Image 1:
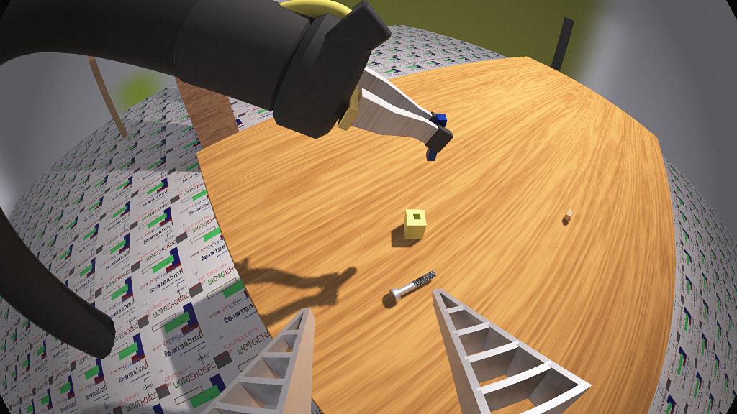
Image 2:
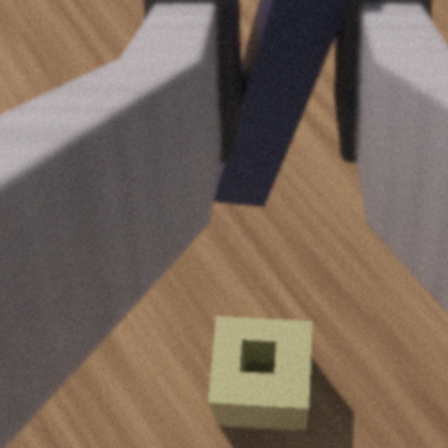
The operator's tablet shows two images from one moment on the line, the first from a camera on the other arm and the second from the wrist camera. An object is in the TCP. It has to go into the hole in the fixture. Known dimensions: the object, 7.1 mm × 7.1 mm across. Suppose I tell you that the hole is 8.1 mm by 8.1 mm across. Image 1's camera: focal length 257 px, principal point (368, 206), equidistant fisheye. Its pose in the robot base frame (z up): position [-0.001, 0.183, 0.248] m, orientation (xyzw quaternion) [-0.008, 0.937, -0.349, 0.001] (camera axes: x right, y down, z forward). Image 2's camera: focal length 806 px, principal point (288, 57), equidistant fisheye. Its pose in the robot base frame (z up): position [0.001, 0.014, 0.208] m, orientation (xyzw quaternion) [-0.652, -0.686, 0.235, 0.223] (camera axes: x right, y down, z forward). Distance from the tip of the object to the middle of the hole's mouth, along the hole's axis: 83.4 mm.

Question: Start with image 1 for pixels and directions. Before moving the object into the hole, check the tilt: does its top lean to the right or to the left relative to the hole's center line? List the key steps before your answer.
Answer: Tip at (430, 157)
30 mm back along its center line: (436, 134)
If it were straight, that would be at (435, 129)
The difference has a component of 2.0 px to the right
At about 1.23 px/mm, that's 2.0 / 1.23 = 1.6 mm
Its top leans asin(1.6 / 30) = 3° that way, so its tip points to the left
=> right
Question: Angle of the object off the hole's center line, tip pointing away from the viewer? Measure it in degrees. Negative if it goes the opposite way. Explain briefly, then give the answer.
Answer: If it were straight, the object would be seen about 53° from end-on
It's seen about 42° from end-on
Its top leans 53 - 42 = 11° toward the viewer, so its tip points away from the viewer
=> +11
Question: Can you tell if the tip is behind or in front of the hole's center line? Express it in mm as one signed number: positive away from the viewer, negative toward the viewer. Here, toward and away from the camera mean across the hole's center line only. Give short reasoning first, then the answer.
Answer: Image 1: tip at (430, 157), hole at (417, 216)
Image 2: tip at (239, 182), hole at (258, 356)
Let g be the gap along the axis, d the offset away from image 1's camera, and s the offset to the right in image 1
s ≈ 0.2 mm
In image 1 it looks 53.5 mm out along the axis: 0.64 g + 0.77 d = 53.5
In image 2 it looks 0.2 mm across the axis (right is positive): -0.9 d + 0.45 s = 0.2
Solving: g = 83.7 mm, d = -0.1 mm
=> -0.1
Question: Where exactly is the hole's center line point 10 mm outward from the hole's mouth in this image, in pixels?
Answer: (418, 211)
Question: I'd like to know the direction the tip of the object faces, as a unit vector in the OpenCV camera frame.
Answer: [0.01, 0.48, 0.88]
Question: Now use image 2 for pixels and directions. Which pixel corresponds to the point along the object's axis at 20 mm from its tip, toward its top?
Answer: (266, 104)
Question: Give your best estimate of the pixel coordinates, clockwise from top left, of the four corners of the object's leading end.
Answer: (215, 157), (265, 162), (264, 207), (213, 202)
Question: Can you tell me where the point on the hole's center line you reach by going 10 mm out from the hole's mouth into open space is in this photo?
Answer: (256, 343)
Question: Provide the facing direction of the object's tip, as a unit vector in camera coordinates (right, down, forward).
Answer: [-0.21, 0.59, 0.78]
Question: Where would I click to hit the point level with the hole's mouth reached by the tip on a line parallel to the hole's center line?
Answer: (258, 356)
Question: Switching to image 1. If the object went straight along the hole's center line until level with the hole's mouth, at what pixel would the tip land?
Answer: (417, 216)
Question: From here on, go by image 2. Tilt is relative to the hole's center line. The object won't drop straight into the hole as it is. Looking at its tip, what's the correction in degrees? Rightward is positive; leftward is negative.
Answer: +12°
